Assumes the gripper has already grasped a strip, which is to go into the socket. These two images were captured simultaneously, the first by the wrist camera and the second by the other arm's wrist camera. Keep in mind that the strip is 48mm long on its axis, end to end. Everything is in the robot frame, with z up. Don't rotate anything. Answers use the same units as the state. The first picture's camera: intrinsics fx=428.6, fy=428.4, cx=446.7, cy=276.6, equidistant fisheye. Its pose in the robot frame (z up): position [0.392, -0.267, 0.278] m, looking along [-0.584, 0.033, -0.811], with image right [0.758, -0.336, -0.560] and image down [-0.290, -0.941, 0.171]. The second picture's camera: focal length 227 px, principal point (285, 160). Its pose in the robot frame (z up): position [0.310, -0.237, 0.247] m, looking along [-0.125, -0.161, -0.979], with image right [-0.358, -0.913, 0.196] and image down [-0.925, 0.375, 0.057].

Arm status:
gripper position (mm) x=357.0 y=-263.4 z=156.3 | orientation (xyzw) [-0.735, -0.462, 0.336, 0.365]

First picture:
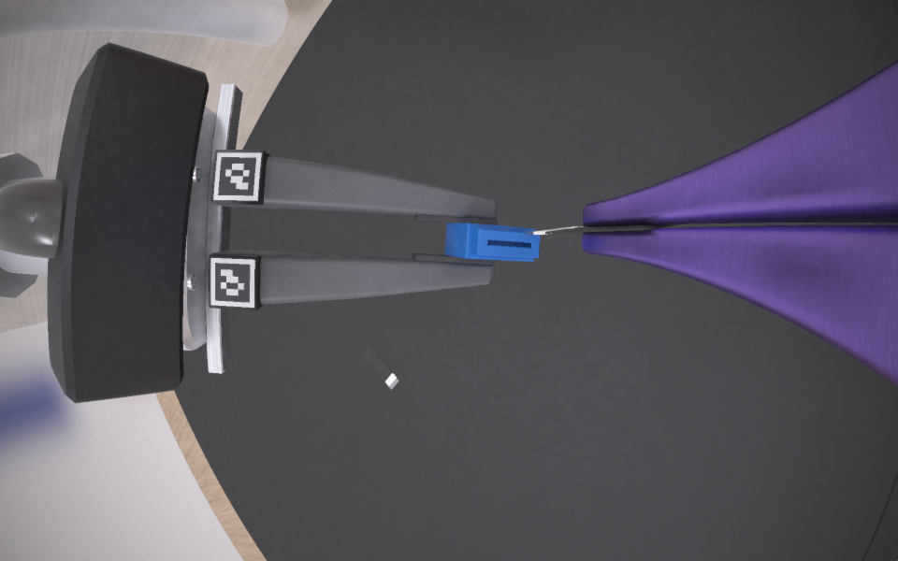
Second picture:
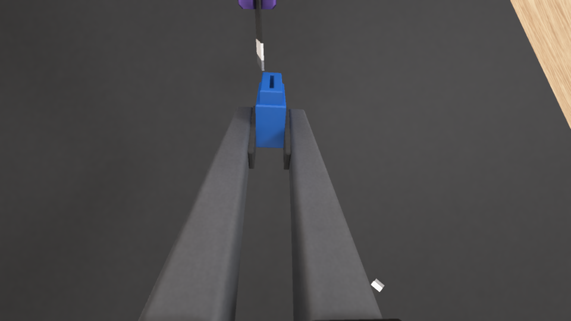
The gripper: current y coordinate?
-263.4 mm

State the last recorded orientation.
[-0.735, -0.462, 0.336, 0.365]

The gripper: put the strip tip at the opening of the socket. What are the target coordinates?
x=347.7 y=-263.7 z=165.5
